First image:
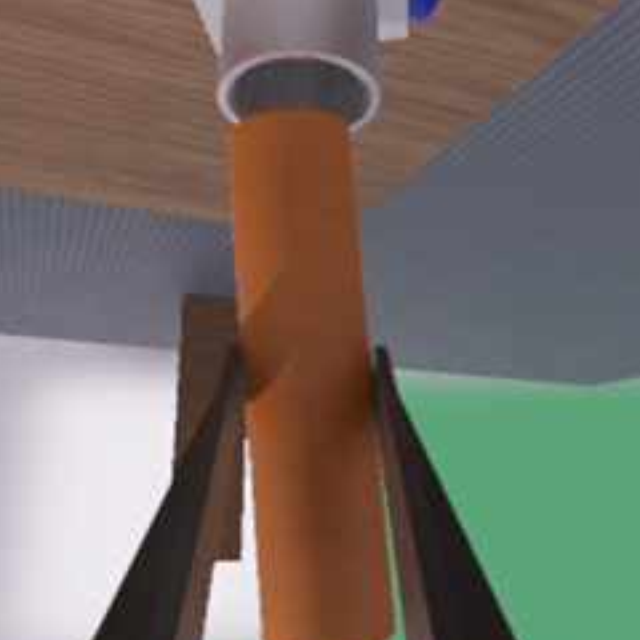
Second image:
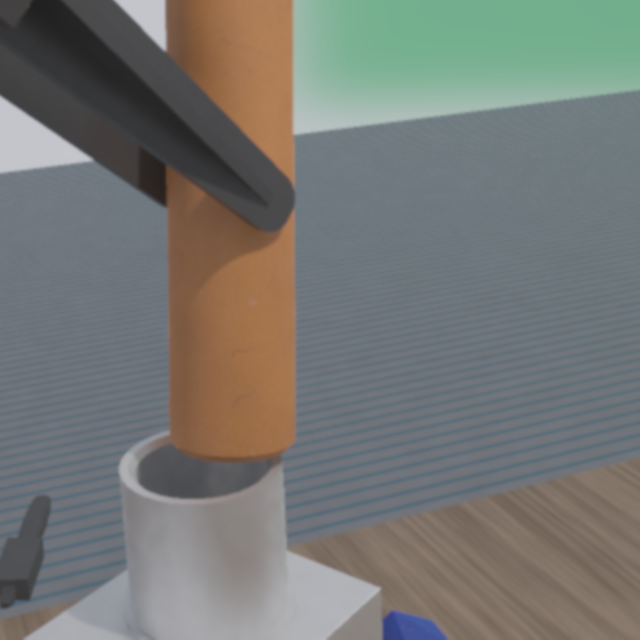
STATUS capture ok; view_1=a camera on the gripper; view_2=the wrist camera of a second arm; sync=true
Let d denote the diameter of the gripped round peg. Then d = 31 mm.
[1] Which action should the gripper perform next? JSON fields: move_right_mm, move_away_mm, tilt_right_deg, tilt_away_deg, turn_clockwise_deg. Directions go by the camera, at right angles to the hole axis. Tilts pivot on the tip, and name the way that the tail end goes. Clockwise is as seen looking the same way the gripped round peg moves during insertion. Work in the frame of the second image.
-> {"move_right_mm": -8.1, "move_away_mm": -2.9, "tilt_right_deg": -3, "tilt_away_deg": -10, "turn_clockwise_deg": 0}
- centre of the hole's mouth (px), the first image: (298, 101)
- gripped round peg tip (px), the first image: (287, 127)
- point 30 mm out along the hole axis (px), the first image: (297, 214)
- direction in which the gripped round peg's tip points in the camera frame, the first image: [-0.08, -0.98, 0.16]
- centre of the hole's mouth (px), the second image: (200, 462)
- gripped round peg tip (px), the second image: (232, 445)
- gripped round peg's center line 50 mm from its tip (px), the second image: (230, 242)
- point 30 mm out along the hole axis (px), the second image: (192, 346)
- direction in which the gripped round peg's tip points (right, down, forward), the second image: [0.01, 1.00, 0.04]
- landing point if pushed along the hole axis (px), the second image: (233, 454)
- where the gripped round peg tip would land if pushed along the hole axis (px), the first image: (287, 118)

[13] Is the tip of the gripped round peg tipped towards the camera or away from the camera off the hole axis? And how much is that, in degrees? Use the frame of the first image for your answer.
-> towards, 8 degrees

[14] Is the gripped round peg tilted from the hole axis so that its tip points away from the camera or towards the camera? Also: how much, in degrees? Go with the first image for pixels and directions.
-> towards, 8 degrees
